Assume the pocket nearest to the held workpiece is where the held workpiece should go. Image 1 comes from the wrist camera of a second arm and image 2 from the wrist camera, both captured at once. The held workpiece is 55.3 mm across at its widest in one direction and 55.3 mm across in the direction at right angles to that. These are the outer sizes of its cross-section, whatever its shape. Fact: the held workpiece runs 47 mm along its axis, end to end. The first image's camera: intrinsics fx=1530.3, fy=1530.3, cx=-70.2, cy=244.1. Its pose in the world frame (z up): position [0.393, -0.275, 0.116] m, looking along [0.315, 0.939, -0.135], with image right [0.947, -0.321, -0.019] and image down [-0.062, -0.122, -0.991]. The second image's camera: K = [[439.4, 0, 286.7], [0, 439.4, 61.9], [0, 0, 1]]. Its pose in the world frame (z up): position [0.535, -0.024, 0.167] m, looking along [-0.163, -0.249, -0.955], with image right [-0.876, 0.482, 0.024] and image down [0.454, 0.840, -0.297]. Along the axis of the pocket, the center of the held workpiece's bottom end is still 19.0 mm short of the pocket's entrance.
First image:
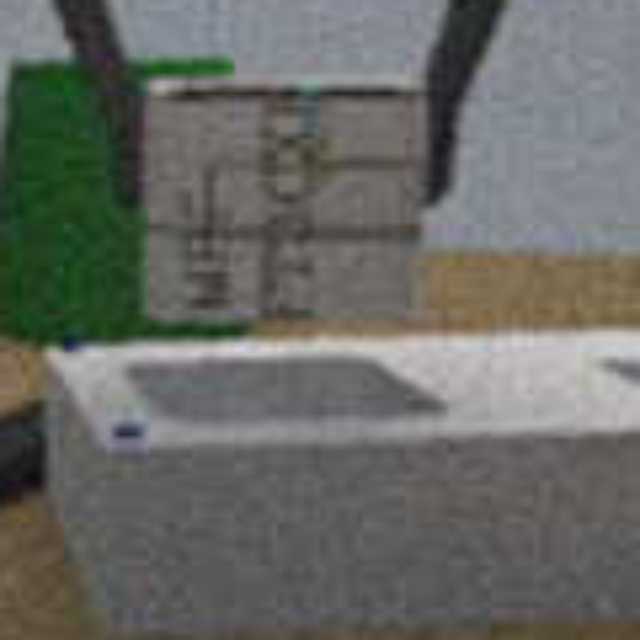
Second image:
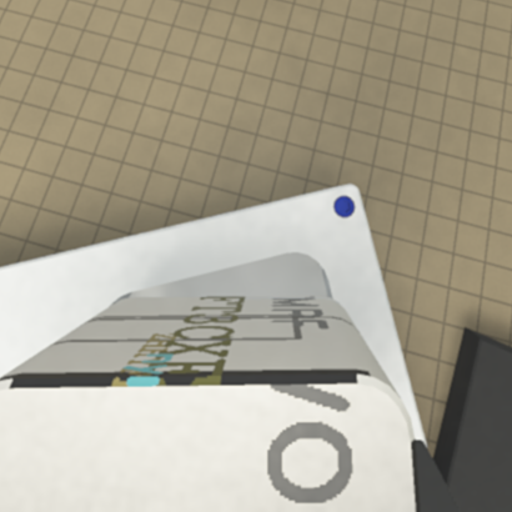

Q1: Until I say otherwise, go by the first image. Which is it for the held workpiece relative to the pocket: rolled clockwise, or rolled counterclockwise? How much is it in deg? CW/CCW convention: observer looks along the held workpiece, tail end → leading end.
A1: Clockwise, 13 degrees

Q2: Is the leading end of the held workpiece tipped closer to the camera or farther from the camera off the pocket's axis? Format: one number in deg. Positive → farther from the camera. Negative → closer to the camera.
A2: 0
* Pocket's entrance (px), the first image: [274, 386]
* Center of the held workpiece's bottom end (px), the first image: [275, 300]
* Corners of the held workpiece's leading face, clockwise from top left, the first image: [154, 279], [389, 281], [421, 325], [147, 321]
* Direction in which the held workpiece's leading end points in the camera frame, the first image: [0.02, 0.99, 0.13]
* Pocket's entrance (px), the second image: [231, 403]
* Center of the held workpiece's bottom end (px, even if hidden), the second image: [221, 445]
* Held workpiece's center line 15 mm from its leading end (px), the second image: [211, 492]
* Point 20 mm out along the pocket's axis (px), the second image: [221, 447]
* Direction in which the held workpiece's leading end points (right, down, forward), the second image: [-0.02, 0.30, 0.95]
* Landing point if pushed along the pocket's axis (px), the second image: [231, 404]
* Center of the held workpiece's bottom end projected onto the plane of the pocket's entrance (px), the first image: [274, 385]

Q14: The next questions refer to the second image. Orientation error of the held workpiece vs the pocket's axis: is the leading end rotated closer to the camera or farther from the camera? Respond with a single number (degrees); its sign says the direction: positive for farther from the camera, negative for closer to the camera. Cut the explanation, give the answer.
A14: 0

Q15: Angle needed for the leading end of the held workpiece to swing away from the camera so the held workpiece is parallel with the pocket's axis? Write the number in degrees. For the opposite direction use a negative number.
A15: 0
